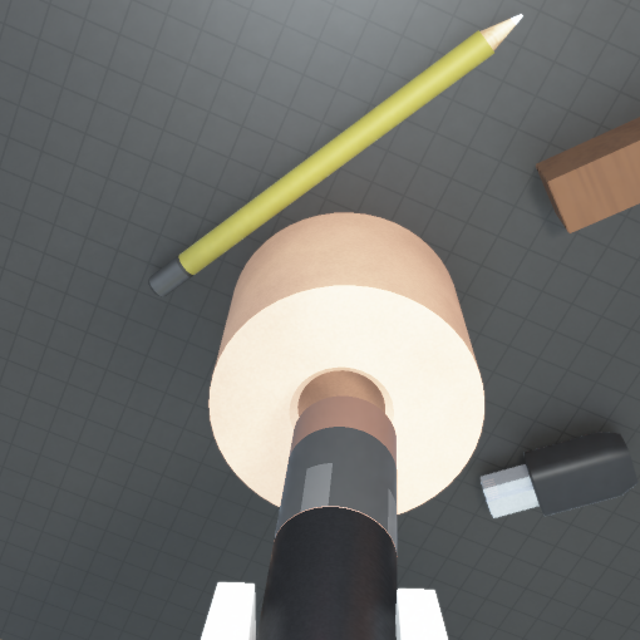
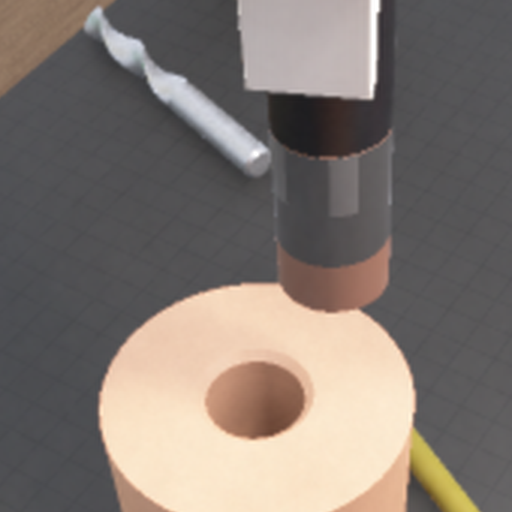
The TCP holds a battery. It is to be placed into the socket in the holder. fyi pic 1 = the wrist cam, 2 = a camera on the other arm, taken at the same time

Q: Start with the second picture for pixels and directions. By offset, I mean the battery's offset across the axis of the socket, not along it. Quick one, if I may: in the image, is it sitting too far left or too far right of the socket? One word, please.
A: right
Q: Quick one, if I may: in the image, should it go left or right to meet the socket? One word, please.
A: left
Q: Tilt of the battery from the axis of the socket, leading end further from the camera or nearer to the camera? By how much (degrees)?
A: Nearer, 3°
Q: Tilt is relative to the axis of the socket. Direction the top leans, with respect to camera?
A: Away from the camera.
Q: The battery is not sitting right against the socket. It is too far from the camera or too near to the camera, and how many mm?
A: Too near to the camera, by 3 mm.
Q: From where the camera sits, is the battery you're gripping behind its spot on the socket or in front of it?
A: In front
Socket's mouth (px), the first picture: (341, 413)
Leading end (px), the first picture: (344, 439)
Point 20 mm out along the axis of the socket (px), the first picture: (341, 459)
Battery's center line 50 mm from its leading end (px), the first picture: (328, 626)
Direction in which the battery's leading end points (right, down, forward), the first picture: [0.11, -0.41, 0.90]
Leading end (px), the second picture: (333, 276)
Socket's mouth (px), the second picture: (254, 393)
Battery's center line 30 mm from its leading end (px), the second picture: (331, 143)
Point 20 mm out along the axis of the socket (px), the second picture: (249, 330)
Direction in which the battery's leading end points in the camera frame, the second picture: [0.03, 0.61, 0.79]
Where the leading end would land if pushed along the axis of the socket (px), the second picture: (333, 402)
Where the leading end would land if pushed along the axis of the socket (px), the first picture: (343, 351)
